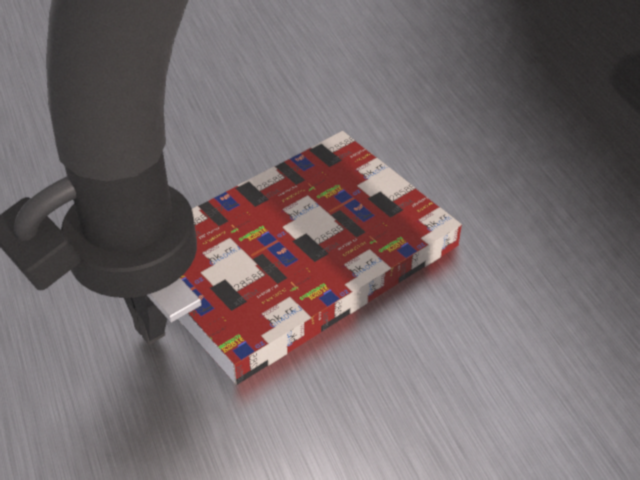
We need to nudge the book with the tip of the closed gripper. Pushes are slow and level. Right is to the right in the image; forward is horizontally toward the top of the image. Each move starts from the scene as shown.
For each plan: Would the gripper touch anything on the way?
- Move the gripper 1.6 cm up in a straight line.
No
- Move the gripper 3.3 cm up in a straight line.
No
